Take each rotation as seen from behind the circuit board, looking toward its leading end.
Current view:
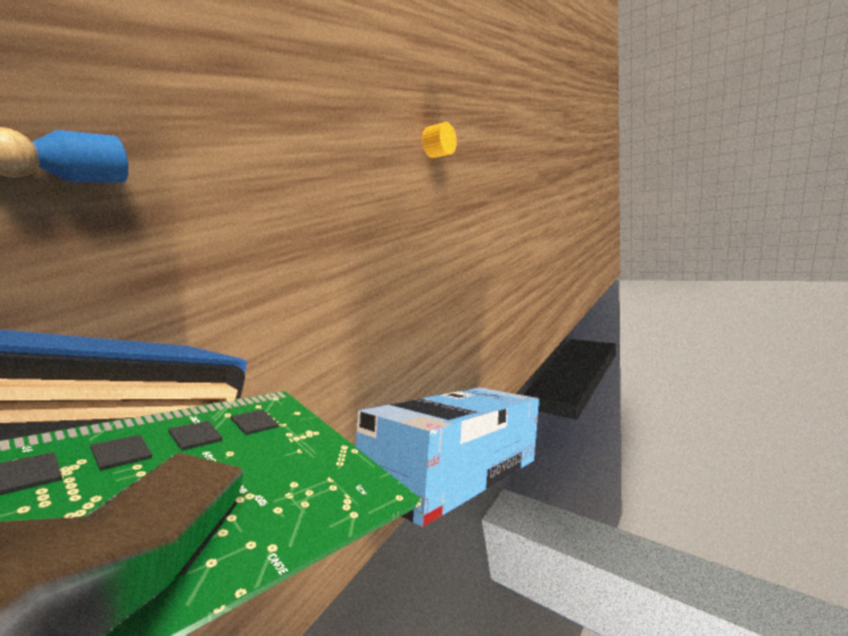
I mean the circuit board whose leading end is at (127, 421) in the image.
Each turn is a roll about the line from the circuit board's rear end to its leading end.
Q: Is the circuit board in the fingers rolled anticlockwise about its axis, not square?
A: Yes
